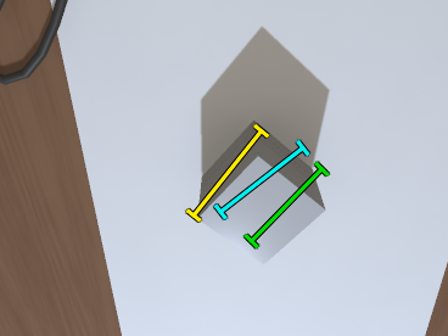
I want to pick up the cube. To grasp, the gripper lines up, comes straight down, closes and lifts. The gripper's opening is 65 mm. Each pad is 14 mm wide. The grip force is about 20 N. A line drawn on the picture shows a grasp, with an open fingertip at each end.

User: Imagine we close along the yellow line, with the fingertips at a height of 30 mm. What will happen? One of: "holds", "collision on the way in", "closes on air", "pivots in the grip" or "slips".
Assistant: holds
